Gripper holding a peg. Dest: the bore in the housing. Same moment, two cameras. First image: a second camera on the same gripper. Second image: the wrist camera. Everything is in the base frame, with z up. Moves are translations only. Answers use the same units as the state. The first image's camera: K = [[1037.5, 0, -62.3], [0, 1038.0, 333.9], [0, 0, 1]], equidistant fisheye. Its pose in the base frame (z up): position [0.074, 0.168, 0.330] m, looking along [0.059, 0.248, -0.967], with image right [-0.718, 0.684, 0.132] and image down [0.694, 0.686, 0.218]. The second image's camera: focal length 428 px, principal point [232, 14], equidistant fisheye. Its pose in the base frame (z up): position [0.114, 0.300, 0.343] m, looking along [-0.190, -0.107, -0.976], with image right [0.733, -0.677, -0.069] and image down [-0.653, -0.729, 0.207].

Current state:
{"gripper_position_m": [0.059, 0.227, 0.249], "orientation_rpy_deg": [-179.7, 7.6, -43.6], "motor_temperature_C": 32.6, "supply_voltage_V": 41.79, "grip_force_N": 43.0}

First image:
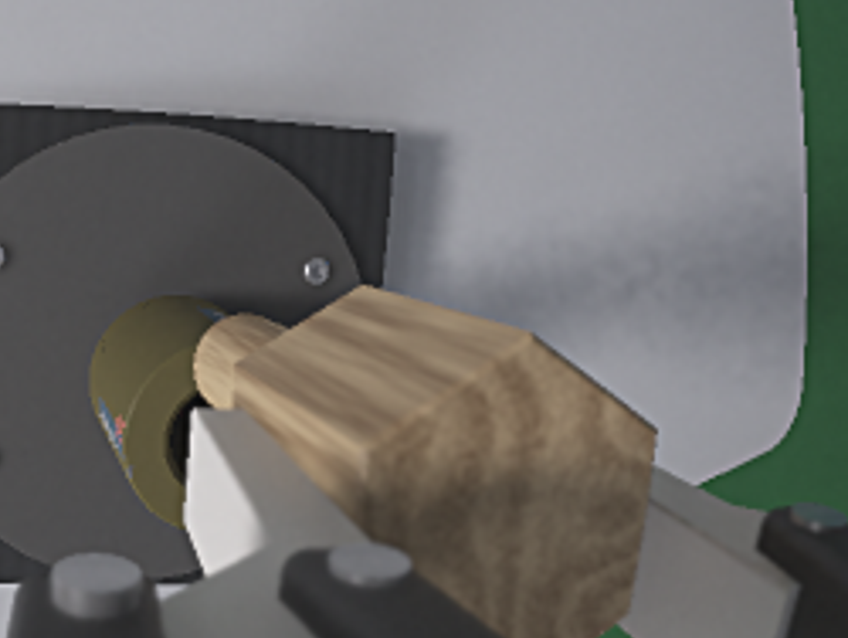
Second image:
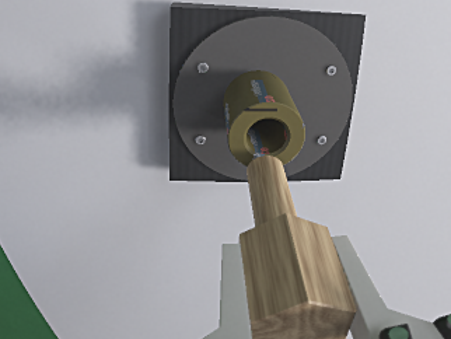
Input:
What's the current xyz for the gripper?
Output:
[0.059, 0.227, 0.249]
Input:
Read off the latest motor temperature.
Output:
32.6 C
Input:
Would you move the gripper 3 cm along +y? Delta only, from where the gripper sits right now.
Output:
[0.000, 0.030, 0.000]
